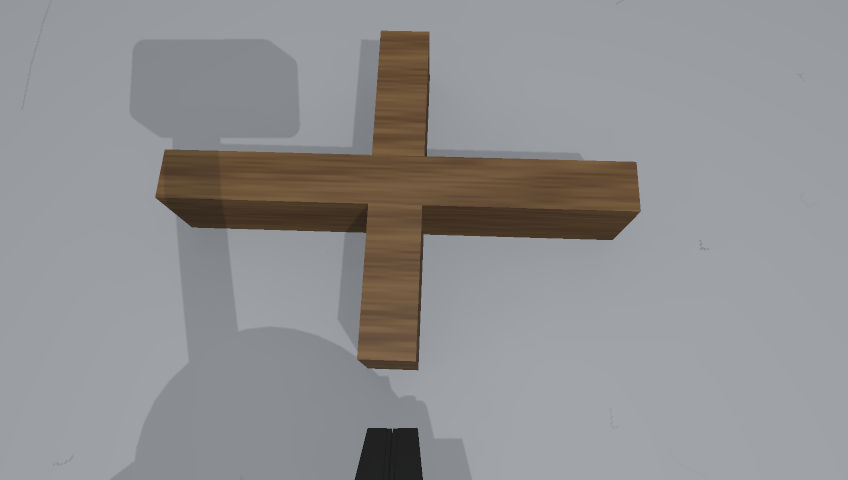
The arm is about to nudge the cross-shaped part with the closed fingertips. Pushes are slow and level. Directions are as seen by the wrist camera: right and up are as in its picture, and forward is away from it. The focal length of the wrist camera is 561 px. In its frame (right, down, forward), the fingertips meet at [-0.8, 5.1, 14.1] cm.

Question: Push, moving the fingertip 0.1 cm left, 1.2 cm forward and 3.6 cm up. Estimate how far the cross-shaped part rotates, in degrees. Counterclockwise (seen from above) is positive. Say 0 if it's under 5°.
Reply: 0

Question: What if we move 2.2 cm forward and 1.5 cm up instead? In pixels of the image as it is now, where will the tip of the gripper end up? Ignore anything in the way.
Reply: [397, 363]
